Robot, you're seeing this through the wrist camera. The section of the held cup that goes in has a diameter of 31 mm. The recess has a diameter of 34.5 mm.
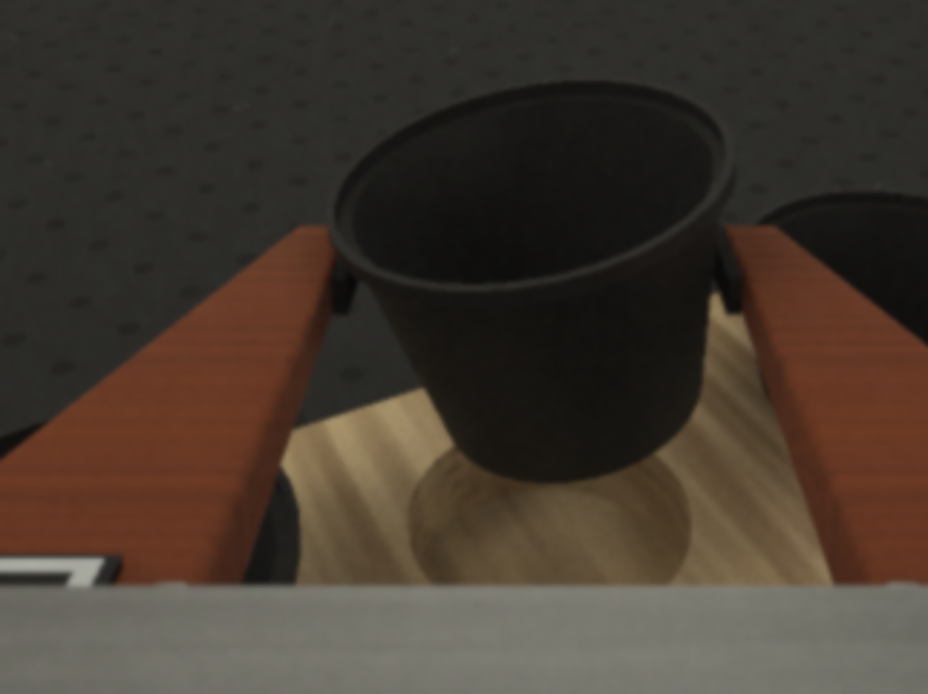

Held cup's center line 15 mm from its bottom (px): [550, 282]
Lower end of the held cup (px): [571, 388]
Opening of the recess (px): [549, 513]
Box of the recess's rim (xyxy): [407, 418, 691, 630]
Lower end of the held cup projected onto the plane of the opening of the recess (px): [570, 497]
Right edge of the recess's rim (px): [691, 516]
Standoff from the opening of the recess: 16 mm
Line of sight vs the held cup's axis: 52°
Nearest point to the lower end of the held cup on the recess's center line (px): [550, 403]
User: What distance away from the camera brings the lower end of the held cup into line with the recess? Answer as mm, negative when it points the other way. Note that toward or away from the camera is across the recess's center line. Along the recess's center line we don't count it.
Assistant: -3
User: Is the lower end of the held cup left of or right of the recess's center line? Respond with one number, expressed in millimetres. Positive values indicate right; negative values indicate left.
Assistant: 3
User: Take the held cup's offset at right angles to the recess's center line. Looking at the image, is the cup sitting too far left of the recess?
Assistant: No
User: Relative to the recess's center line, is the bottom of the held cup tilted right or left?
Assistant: Right
